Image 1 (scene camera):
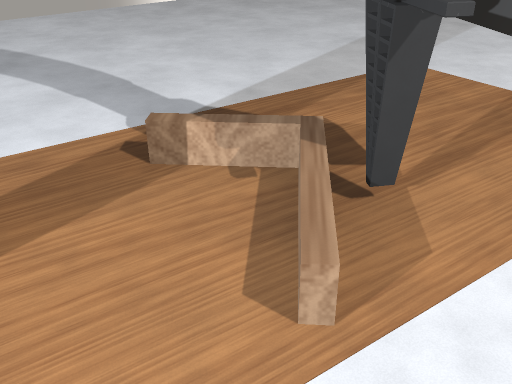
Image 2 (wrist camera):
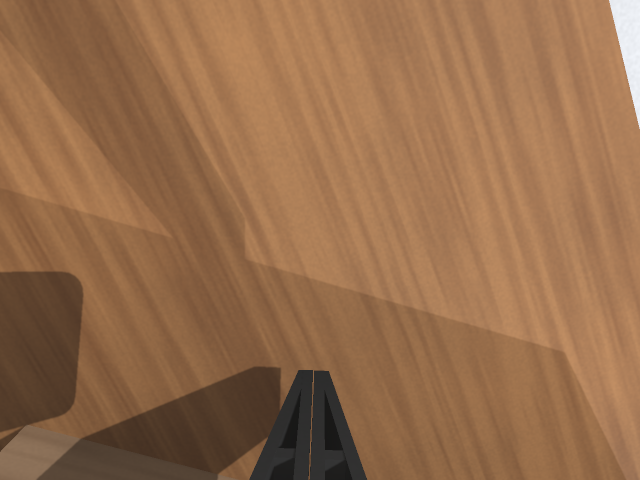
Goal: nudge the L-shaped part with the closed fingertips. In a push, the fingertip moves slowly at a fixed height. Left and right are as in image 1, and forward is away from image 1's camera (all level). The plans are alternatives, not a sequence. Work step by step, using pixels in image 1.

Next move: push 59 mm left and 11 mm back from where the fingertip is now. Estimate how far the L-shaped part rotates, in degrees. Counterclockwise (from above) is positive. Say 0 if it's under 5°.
Center of mass: (274, 171)
Path: (380, 183) to (280, 193)
Looking along the push, its line passes 21 mm left of the center of mass.
Pushing on the left turns it clockwise.
Answer: -14

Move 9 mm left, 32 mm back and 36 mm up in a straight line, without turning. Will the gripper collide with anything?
Path of the gripper's tip: (380, 183) to (383, 149)
Height above the table: 12 mm to 48 mm
Nothing is in the way.
Answer: No

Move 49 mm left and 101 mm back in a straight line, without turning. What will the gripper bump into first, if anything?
Path of the gripper's tip: (380, 183) to (313, 298)
Height above the table: 12 mm to 12 mm
After 61 mm, a finger hits the L-shaped part at (332, 198).
Answer: The L-shaped part

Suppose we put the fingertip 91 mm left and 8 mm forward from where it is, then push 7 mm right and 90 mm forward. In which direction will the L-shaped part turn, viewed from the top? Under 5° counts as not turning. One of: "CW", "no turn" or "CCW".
Center of mass: (274, 171)
Path: (226, 178) to (241, 123)
Looking along the push, its line passes 29 mm left of the center of mass.
Pushing on the left turns it clockwise.
Answer: CW

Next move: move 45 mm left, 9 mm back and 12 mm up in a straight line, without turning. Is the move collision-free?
Path of the gripper's tip: (380, 183) to (304, 173)
Height above the table: 12 mm to 24 mm
After 25 mm, a finger hits the L-shaped part at (326, 155).
Answer: No
